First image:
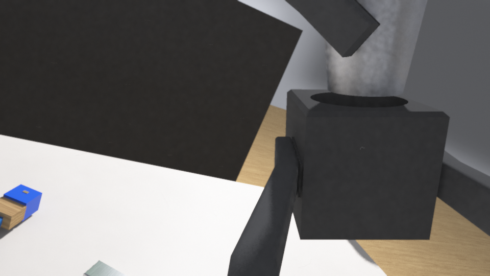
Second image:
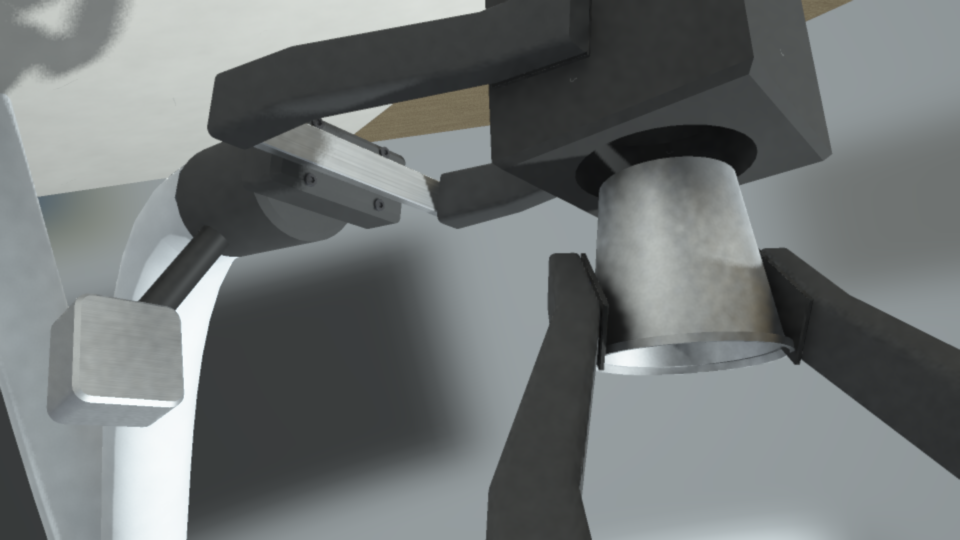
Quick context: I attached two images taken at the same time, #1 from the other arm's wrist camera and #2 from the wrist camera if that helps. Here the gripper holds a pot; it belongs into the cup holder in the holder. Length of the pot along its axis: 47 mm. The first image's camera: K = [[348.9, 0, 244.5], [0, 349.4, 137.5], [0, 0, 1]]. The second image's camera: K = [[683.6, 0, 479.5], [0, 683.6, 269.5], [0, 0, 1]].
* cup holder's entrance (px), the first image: [357, 98]
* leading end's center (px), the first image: [364, 90]
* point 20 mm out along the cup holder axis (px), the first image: [361, 57]
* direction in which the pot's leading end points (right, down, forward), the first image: [0.00, 0.96, 0.28]
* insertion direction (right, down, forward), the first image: [0.00, 0.96, 0.27]
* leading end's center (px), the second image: [665, 186]
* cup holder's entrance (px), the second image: [663, 168]
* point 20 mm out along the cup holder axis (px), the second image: [672, 239]
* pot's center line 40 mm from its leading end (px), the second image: [683, 334]
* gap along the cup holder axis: 4 mm
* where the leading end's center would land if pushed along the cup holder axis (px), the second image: [664, 172]
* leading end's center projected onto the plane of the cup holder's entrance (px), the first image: [363, 99]

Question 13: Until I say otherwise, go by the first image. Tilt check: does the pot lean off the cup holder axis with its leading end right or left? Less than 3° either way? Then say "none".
none

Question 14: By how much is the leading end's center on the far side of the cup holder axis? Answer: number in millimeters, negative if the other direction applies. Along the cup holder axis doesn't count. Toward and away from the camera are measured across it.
0

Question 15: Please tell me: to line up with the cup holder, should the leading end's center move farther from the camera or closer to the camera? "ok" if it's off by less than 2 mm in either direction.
ok

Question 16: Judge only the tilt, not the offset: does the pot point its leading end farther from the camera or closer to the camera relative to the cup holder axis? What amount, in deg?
farther, 0.3°
